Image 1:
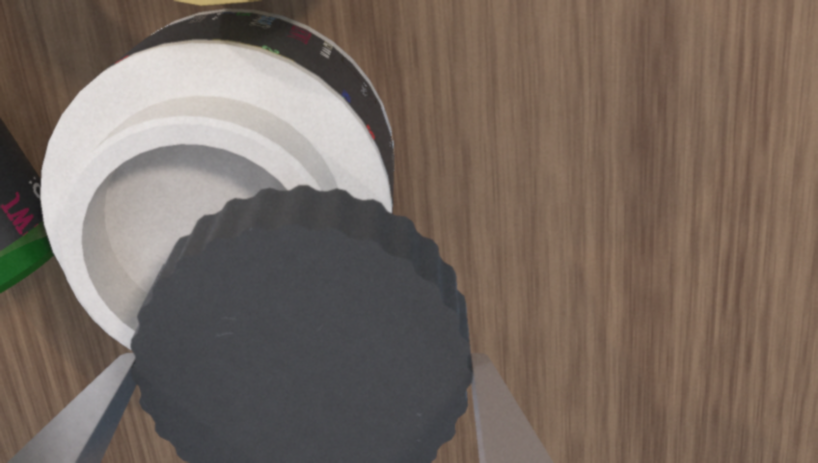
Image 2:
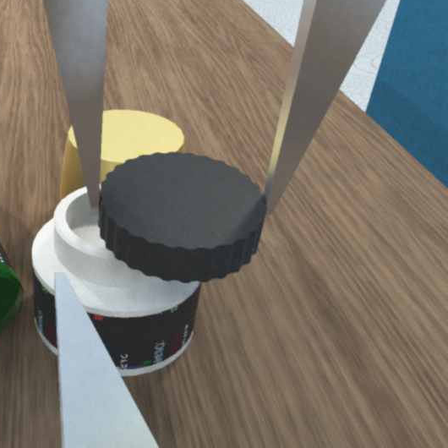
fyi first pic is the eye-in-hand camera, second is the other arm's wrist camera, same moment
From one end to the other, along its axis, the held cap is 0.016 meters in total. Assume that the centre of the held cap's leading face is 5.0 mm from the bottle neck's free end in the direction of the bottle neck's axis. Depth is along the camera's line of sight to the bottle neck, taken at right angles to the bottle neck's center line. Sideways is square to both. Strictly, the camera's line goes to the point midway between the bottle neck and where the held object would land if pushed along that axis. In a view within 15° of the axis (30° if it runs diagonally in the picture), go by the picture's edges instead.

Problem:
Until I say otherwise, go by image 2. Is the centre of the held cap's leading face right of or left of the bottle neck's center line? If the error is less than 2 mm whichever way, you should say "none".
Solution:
Right
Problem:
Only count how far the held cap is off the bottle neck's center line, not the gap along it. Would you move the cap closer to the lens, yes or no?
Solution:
No
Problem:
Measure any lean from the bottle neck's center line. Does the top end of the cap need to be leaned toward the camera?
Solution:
No
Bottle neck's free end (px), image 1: [198, 254]
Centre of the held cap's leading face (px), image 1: [311, 328]
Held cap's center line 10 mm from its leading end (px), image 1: [305, 358]
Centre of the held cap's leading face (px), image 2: [176, 227]
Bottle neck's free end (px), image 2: [119, 216]
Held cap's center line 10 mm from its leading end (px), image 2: [179, 207]
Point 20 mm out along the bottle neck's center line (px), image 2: [121, 175]
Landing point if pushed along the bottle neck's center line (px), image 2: [175, 237]
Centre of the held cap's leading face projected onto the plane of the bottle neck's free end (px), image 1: [313, 315]
